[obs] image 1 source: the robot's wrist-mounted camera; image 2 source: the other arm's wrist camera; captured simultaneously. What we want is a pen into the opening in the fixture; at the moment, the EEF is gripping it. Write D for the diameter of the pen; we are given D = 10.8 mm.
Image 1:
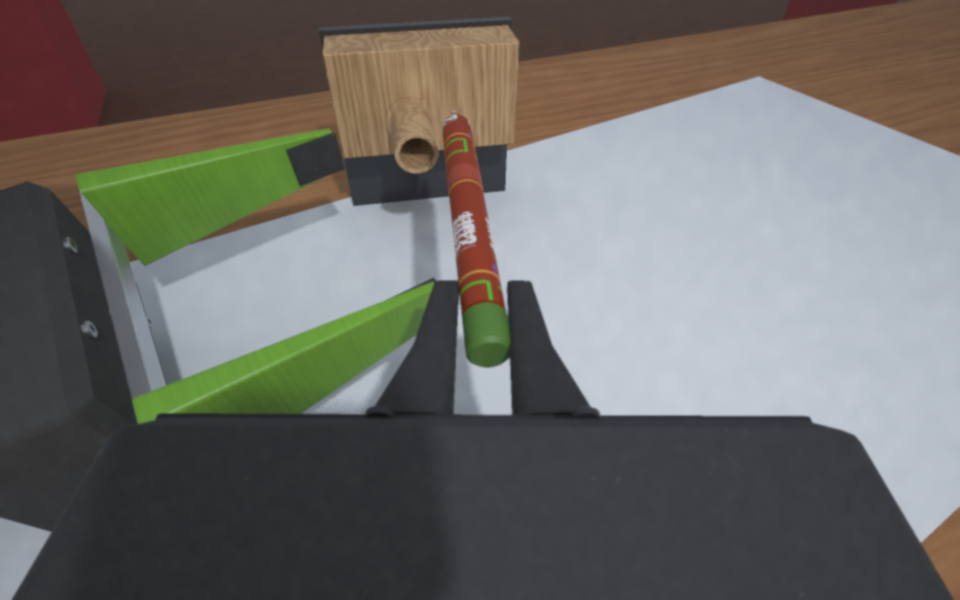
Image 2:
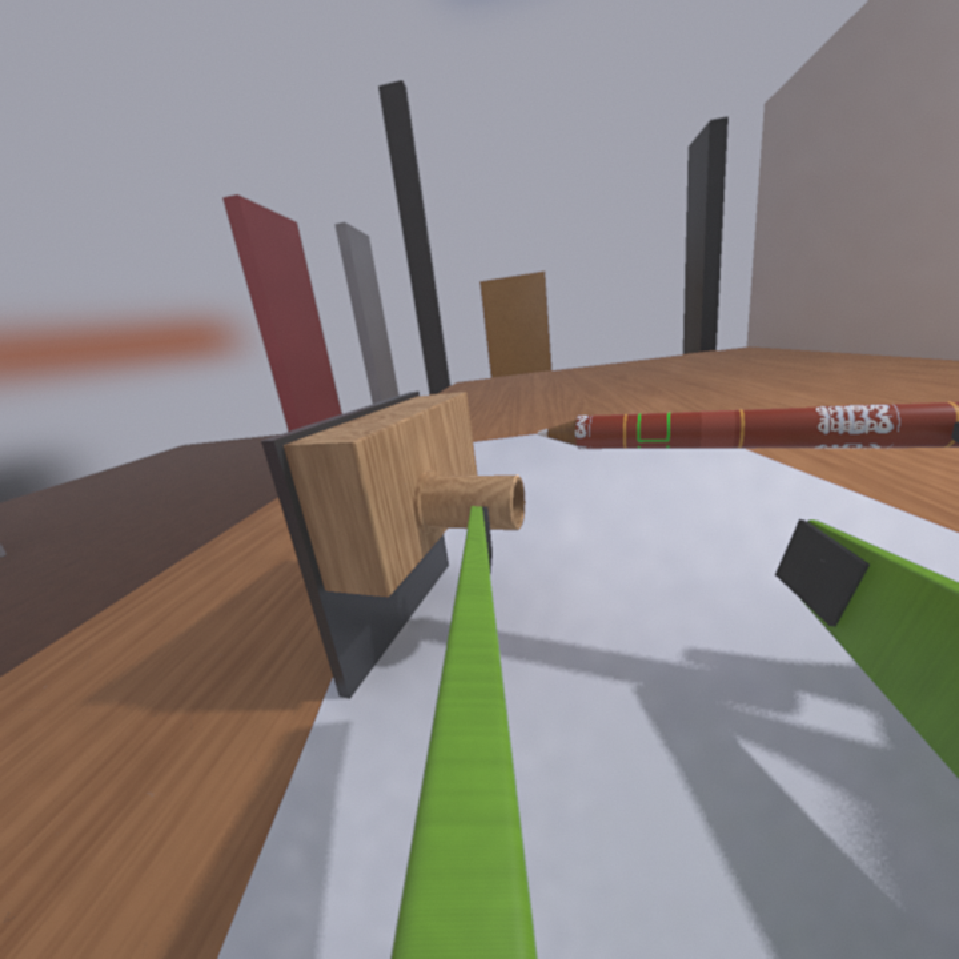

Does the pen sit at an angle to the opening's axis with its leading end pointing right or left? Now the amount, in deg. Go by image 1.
Right, 4.6°

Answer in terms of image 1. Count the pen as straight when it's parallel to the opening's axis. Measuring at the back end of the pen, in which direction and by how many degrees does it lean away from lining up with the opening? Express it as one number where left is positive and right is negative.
+4.6°

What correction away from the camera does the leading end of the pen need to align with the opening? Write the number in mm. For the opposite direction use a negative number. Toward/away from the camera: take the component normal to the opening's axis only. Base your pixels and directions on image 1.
15.8
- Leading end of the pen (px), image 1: (454, 112)
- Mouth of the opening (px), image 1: (416, 154)
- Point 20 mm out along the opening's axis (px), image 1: (421, 179)
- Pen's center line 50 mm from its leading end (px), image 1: (464, 181)
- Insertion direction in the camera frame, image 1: [-0.18, -0.68, 0.71]
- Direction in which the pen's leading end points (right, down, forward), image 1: [-0.10, -0.69, 0.71]
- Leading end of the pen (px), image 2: (538, 433)
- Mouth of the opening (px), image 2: (519, 502)
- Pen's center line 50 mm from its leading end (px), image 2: (706, 429)
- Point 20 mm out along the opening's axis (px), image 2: (582, 503)
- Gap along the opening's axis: 4.7 mm
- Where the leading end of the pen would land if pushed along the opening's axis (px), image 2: (524, 434)
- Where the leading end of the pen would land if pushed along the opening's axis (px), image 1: (452, 107)
